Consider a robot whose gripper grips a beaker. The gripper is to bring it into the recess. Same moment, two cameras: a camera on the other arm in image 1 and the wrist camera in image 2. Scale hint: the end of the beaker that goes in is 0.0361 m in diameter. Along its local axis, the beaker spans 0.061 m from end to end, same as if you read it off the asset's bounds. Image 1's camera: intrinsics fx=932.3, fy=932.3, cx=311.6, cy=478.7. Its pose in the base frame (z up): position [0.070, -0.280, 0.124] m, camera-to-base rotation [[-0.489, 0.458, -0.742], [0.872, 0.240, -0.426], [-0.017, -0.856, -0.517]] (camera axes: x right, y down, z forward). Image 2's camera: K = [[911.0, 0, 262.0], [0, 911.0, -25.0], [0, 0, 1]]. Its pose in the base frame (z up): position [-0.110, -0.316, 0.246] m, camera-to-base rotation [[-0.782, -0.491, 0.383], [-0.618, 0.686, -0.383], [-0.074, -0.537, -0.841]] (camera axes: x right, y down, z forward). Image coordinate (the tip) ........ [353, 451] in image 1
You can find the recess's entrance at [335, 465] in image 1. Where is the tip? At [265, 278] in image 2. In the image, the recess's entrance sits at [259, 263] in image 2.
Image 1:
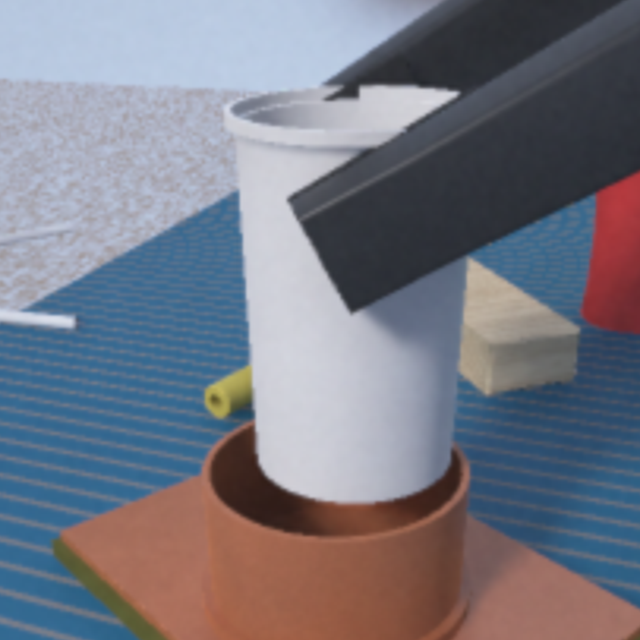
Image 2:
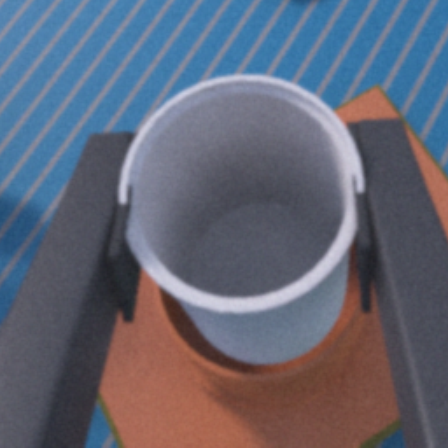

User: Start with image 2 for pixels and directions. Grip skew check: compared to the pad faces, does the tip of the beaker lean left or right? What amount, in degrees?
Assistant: 0 degrees
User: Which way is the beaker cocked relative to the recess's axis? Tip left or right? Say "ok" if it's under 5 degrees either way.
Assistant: ok
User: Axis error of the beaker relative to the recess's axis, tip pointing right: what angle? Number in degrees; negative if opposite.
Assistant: 0
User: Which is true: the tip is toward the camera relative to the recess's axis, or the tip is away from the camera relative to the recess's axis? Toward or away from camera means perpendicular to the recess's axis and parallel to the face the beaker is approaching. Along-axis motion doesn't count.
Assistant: toward
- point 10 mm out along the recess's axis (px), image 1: [335, 417]
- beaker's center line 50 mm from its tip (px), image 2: [246, 205]
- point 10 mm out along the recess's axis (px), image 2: [256, 250]
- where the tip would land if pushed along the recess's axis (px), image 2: [266, 280]
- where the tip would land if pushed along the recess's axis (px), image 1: [353, 459]
